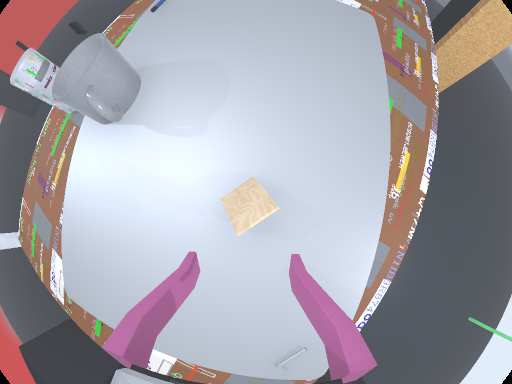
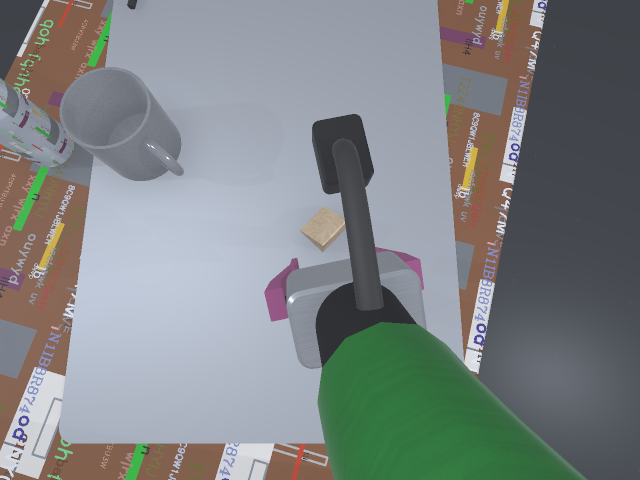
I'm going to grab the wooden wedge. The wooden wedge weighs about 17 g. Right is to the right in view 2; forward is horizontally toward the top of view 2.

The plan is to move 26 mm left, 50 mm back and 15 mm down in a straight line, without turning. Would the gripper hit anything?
No.
